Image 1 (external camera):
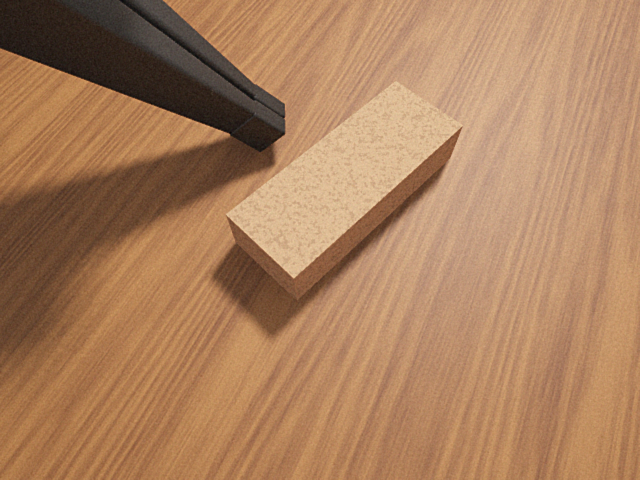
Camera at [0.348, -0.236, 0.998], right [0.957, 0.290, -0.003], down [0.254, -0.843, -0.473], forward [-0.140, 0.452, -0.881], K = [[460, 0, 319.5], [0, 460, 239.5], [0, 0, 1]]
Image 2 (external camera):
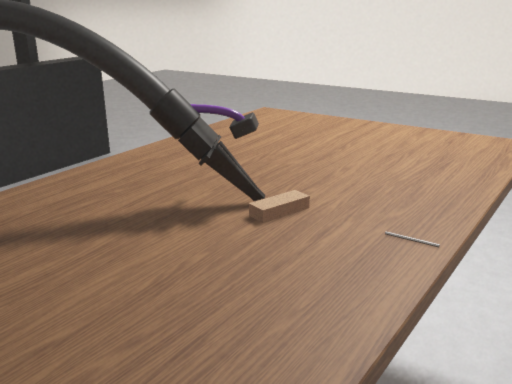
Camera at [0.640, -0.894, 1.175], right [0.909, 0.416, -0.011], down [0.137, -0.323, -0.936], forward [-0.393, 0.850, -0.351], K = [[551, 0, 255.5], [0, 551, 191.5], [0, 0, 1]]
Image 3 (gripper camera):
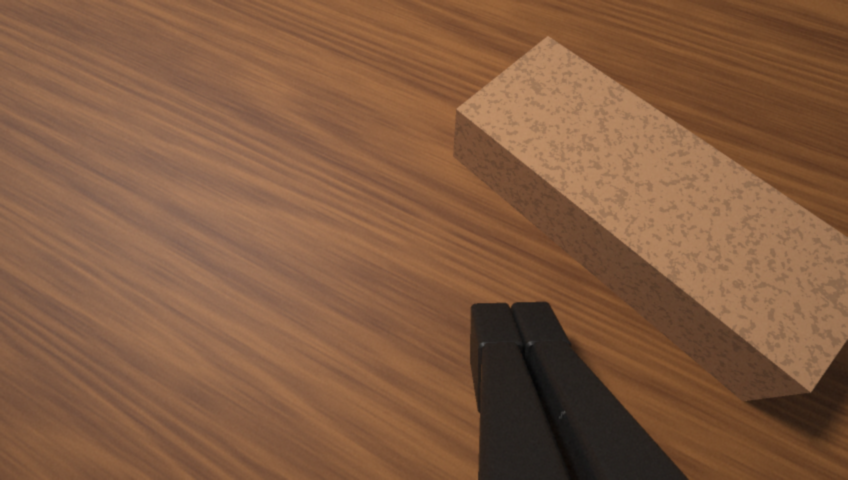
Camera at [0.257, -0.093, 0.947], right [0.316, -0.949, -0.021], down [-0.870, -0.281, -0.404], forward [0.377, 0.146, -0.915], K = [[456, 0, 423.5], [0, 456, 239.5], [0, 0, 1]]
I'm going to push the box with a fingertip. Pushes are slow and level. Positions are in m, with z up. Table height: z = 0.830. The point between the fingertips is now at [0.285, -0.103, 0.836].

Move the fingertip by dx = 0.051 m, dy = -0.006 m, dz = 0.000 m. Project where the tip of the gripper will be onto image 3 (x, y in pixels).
[573, 170]

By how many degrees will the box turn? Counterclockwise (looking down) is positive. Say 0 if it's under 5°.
-30

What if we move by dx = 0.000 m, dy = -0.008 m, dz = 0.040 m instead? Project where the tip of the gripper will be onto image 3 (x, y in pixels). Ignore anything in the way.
[598, 296]

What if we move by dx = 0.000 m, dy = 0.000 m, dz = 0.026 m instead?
[529, 305]
